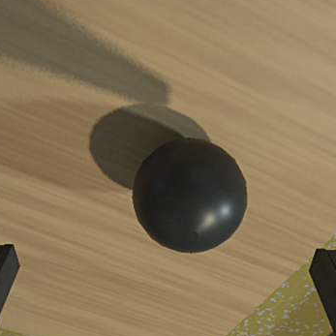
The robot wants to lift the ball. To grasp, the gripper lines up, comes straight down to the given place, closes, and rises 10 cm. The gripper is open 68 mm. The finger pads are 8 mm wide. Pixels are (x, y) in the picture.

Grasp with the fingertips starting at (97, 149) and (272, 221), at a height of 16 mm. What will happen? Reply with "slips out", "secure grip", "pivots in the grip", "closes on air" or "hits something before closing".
secure grip
